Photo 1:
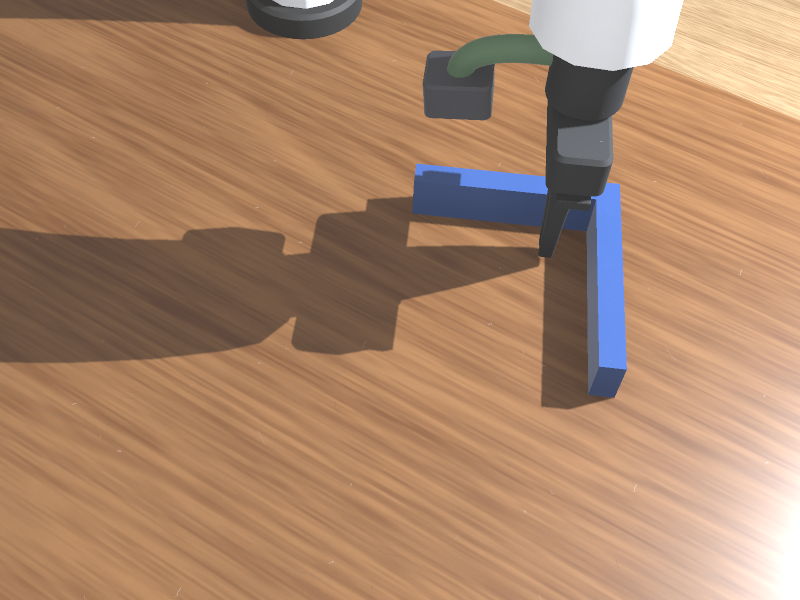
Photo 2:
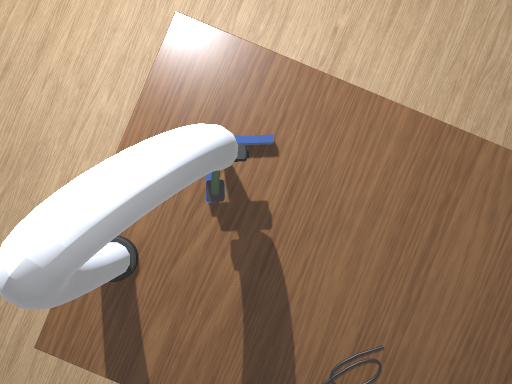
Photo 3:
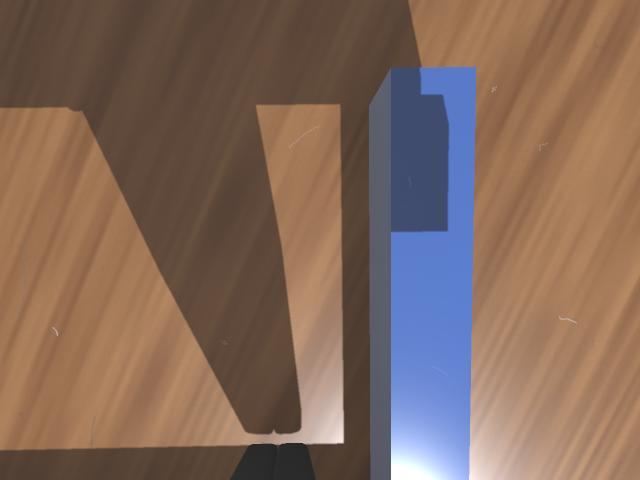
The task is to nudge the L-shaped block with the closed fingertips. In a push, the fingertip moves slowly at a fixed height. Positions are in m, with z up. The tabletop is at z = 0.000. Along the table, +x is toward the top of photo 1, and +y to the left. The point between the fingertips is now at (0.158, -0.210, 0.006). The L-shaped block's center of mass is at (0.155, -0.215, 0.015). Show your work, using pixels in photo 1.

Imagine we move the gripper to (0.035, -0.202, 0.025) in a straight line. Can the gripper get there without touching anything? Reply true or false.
Path of the gripper's tip: (545, 249) to (557, 408)
Height above the table: 0.006 m to 0.025 m
Nothing is in the way.
Answer: true
